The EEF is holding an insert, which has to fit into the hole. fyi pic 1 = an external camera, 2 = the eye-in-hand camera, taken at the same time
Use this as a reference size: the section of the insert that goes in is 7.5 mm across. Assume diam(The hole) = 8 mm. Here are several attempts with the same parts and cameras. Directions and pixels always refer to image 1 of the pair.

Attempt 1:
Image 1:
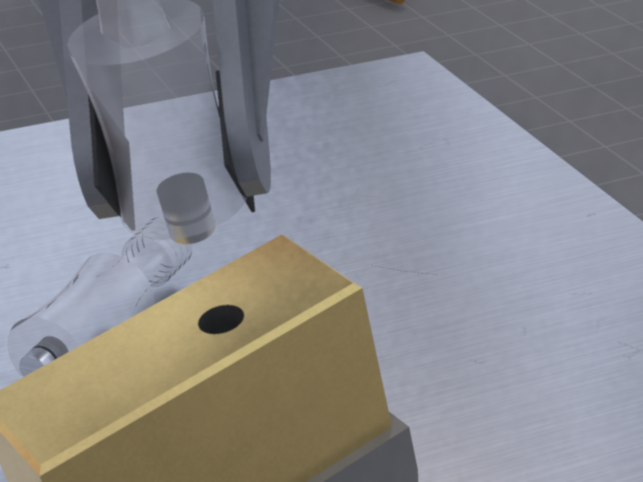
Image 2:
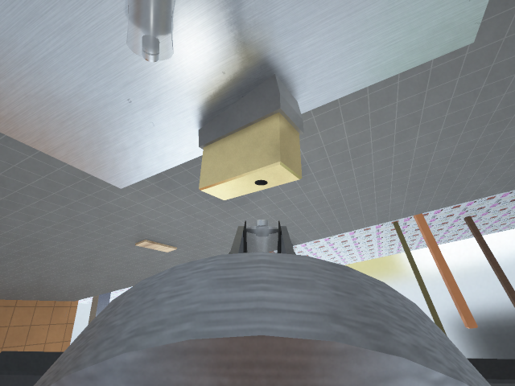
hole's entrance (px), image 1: [221, 319]
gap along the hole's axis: 22.3 mm

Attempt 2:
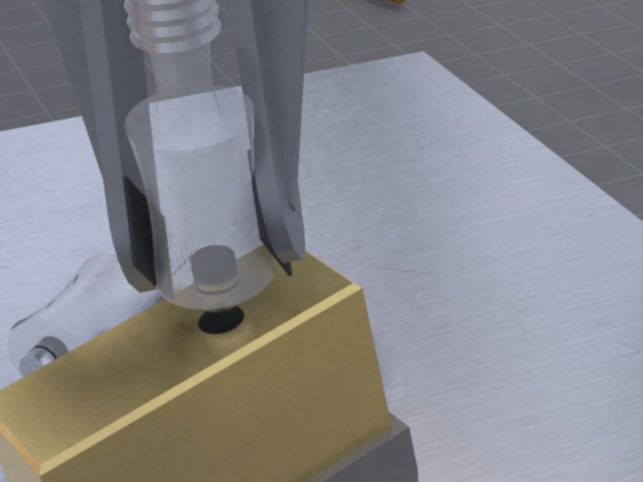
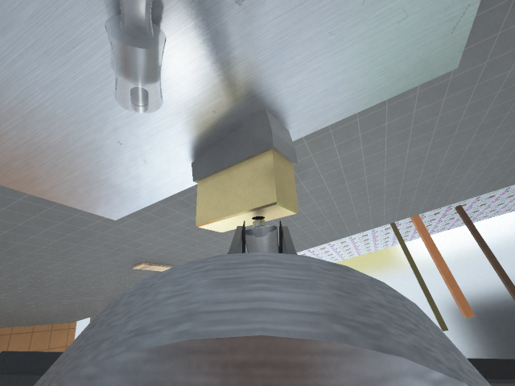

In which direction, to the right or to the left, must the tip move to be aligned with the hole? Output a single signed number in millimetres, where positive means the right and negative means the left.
-0.6
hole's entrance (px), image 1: [221, 319]
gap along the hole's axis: 2.6 mm

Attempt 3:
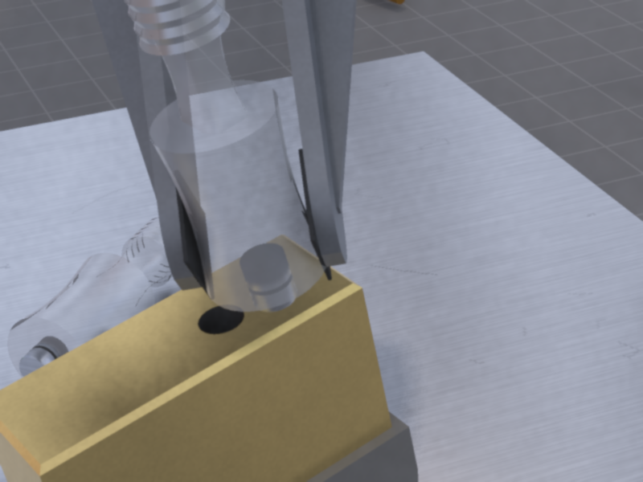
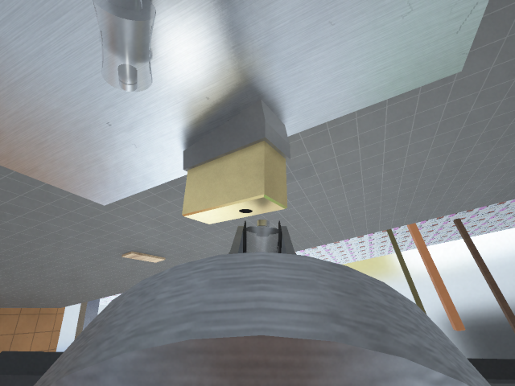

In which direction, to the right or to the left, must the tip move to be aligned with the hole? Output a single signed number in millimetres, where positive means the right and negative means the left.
-9.7
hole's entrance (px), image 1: [221, 319]
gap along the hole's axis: 5.0 mm
